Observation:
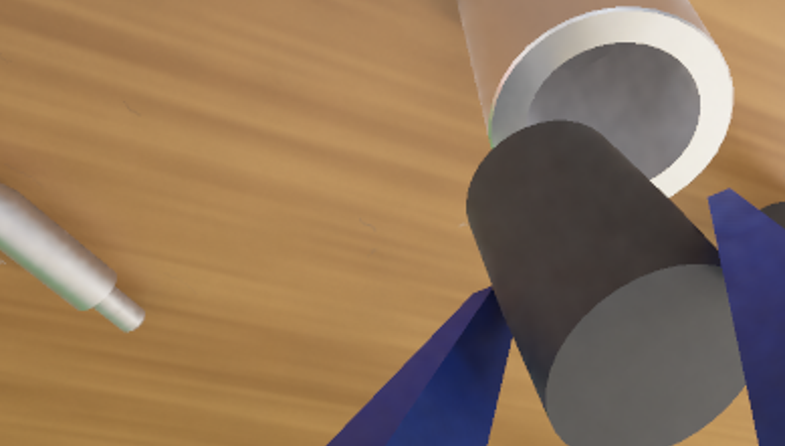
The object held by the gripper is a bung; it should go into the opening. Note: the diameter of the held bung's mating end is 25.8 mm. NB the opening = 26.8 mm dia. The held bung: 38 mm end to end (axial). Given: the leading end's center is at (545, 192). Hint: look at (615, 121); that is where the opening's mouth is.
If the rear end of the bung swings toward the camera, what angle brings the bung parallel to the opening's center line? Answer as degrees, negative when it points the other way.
-1
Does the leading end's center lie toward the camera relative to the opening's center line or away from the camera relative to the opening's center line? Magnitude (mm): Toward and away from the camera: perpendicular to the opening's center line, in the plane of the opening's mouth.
1 mm away
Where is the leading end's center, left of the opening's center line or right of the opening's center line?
Left
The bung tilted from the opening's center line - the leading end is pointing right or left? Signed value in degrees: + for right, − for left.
-11
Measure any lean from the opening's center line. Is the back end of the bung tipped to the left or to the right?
right
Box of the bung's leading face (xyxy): [466, 120, 620, 260]
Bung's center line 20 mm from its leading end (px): (599, 273)
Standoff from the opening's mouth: 10 mm
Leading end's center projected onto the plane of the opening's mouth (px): (534, 152)
